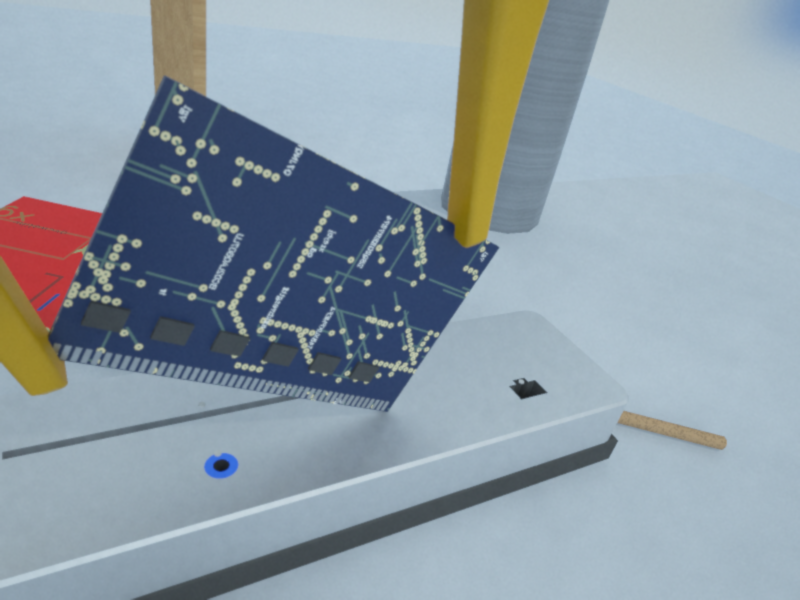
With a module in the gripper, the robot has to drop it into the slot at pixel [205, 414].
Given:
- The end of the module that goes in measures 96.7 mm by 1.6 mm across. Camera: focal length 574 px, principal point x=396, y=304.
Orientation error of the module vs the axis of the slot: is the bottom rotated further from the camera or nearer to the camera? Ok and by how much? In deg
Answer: Nearer, 8 degrees

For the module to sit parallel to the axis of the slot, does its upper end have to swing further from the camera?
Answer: No

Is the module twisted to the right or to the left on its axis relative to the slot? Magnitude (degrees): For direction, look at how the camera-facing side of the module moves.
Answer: Right, 1 degree

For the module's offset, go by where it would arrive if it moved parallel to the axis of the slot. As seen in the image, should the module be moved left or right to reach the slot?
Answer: Left

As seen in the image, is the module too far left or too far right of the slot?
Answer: Too far right

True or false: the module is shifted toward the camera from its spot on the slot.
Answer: True

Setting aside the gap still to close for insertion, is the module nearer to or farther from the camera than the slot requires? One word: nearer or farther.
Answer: nearer

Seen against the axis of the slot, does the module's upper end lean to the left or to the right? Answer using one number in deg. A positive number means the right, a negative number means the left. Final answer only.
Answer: 24

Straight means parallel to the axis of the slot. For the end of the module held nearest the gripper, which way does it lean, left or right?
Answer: right

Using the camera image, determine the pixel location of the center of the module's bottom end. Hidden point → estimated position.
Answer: x=250, y=388

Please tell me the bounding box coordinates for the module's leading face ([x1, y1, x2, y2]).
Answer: [53, 355, 381, 411]

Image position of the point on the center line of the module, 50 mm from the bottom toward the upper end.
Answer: x=346, y=224

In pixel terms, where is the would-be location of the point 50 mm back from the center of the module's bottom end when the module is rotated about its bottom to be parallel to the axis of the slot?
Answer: x=259, y=211

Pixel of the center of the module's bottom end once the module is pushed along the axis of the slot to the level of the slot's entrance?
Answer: x=247, y=444
